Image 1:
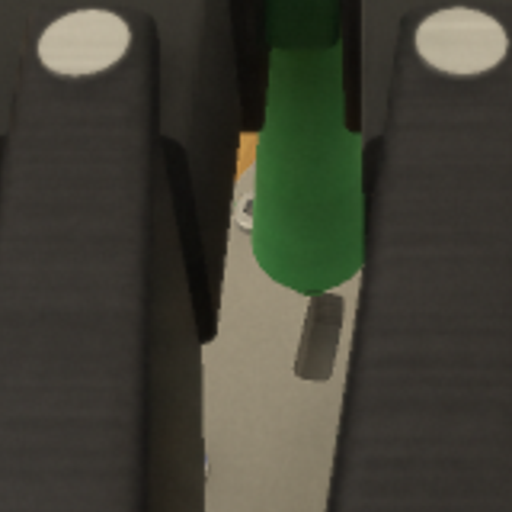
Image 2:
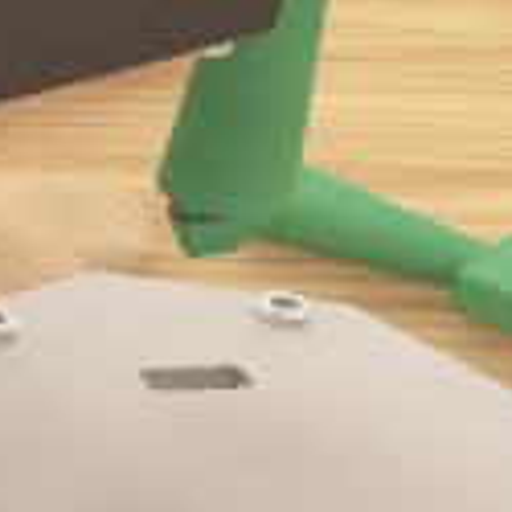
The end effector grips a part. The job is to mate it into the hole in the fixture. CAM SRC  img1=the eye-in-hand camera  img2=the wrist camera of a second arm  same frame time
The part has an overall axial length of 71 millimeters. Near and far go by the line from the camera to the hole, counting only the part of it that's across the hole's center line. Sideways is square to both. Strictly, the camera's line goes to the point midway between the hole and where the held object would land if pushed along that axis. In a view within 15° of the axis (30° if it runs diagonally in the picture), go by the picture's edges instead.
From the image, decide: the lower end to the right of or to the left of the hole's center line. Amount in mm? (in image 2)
left, 1 mm
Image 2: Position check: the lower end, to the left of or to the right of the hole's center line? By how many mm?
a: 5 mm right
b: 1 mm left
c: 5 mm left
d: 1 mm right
b
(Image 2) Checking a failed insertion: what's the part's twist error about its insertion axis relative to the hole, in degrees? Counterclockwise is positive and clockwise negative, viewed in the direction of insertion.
10°
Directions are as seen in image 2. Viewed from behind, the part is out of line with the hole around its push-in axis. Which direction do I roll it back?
Clockwise
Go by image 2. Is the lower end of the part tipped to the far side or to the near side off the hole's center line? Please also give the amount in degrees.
0 degrees
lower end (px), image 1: (312, 274)
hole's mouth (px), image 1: (320, 335)
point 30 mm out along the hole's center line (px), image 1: (312, 159)
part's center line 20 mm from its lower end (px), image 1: (309, 143)
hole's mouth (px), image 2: (195, 378)
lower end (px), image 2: (209, 250)
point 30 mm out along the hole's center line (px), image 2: (263, 92)
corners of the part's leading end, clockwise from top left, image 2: (179, 249), (227, 243), (238, 252), (190, 258)
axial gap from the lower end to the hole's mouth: 14 mm
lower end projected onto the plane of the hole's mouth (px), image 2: (179, 378)
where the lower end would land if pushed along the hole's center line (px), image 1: (316, 348)
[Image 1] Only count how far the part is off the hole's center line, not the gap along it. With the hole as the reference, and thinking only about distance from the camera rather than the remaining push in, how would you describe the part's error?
Closer to the camera than the target
